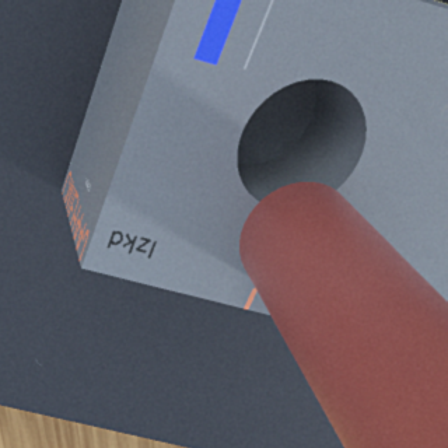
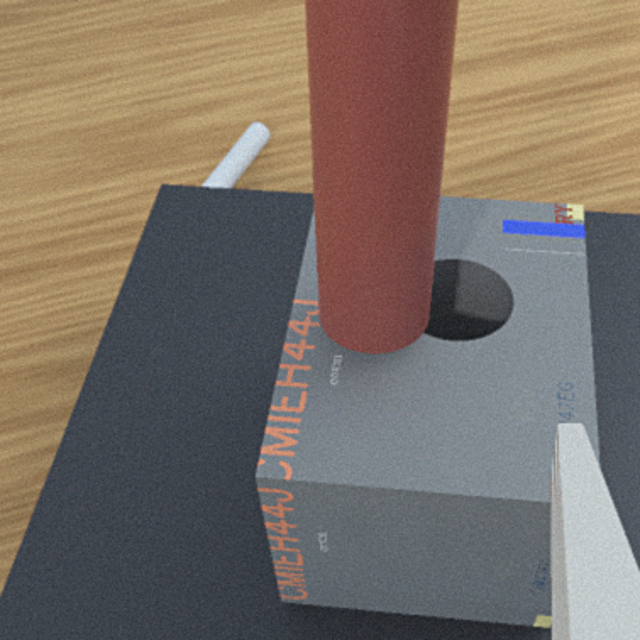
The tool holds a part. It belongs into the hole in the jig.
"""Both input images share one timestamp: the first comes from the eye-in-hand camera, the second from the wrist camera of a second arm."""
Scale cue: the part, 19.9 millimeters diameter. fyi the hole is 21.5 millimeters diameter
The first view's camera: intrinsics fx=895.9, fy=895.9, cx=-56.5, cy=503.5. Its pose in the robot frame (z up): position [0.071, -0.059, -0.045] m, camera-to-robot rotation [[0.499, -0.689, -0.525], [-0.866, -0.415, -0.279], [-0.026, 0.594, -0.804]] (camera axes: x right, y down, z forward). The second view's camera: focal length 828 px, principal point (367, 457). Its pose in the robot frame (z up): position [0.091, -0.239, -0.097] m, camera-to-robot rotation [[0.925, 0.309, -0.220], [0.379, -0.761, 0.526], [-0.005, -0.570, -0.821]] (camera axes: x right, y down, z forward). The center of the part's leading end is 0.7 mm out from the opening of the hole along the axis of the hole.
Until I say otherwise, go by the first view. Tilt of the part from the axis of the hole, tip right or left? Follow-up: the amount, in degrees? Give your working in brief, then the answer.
Tip at (296, 238)
50 mm back along its center line: (387, 360)
If it were straight, that would be at (402, 368)
The difference has a component of 17.7 px left
At about 7.44 px/mm, that's 17.7 / 7.44 = 2.4 mm
Its back end leans asin(2.4 / 50) = 3° that way, so its tip points right
Answer: Right, 3°
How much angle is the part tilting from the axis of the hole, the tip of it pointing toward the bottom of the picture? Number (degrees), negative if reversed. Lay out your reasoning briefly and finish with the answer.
Tip at (296, 238)
50 mm back along its center line: (387, 360)
If it were straight, that would be at (402, 368)
The difference has a component of 8.2 px toward the top of the picture
At about 6.96 px/mm, that's 8.2 / 6.96 = 1.2 mm
Its back end leans asin(1.2 / 50) = 1° that way, so its tip points toward the bottom of the picture
Answer: 1
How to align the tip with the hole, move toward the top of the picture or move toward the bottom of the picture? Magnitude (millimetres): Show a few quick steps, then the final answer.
Tip at (296, 238), hole at (301, 146)
Gap along the axis ≈ 0.7 mm
Pushed straight in, it lands at (294, 236)
Its miss has a component of 92.0 px toward the bottom of the picture
Scale that way ≈ 5.88 px/mm
Offset = 92.0 / 5.88 = 15.6 mm
Answer: Up, 15.6 mm
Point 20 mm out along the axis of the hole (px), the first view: (339, 182)
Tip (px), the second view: (374, 314)
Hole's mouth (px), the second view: (455, 298)
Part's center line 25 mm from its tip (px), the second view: (376, 195)
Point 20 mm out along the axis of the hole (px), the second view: (465, 210)
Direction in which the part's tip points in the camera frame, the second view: [-0.01, 0.61, 0.79]
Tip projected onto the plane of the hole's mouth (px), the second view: (374, 317)
